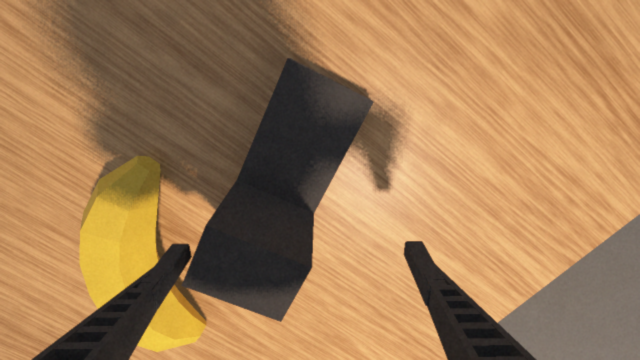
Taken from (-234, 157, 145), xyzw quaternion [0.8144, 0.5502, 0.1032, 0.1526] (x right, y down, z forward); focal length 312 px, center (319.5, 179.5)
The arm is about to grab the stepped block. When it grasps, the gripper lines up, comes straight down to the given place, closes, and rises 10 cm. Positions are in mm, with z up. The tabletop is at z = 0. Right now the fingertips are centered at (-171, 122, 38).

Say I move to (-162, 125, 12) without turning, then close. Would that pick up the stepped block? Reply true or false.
false

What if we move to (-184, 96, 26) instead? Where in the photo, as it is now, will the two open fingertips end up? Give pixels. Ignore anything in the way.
(135, 229) and (332, 227)

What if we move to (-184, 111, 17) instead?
(173, 210) and (361, 207)
